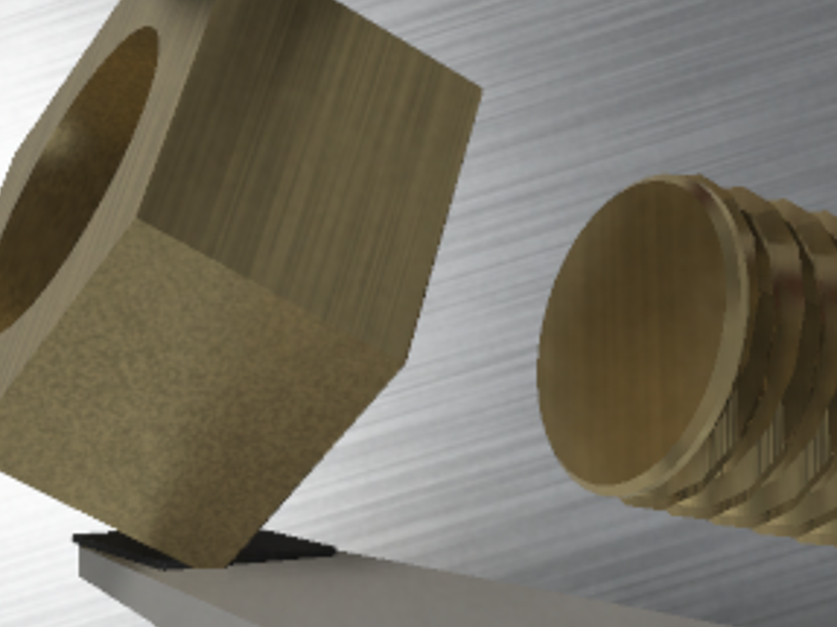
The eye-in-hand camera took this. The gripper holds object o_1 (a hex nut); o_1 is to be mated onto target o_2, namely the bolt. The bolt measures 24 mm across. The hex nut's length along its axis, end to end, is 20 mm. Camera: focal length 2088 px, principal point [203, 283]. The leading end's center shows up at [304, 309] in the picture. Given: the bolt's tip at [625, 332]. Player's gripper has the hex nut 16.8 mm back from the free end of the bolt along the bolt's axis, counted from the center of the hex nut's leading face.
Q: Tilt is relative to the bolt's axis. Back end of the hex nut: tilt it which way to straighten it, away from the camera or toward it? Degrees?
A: Toward the camera, 5.3°
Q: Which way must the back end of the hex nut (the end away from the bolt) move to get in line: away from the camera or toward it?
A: Toward it
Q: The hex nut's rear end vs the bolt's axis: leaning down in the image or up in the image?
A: Up
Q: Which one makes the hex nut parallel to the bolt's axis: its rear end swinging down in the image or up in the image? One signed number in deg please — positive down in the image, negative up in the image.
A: 14.2
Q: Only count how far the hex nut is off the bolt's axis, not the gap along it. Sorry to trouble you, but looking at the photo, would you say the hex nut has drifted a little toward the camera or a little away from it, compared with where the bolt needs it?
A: away
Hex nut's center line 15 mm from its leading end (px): [131, 215]
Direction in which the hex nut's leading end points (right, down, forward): [0.84, 0.45, 0.29]
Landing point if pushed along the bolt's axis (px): [496, 354]
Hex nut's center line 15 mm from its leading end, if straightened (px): [118, 265]
